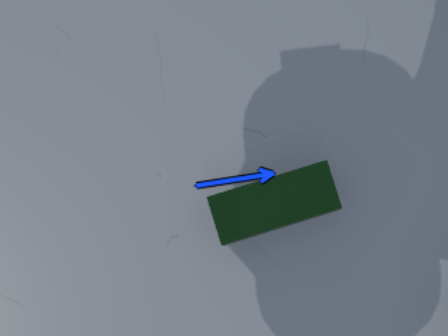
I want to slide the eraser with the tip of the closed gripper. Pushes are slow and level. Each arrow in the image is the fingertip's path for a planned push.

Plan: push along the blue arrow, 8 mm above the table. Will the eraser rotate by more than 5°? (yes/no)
no
